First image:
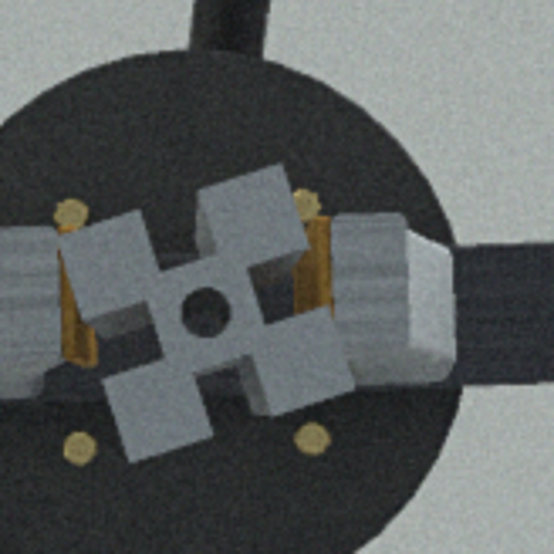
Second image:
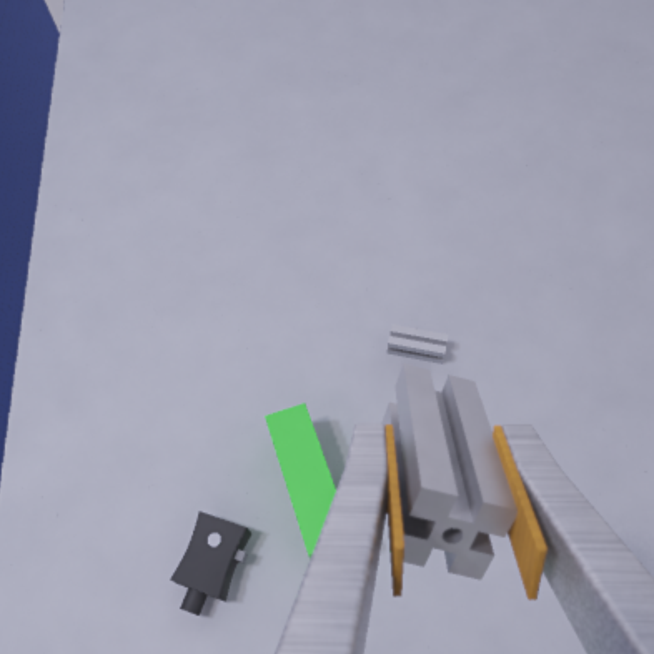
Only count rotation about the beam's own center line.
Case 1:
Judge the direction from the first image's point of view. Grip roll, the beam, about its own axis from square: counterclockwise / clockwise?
counterclockwise
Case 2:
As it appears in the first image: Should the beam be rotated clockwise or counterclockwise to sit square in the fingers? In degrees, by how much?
16° clockwise
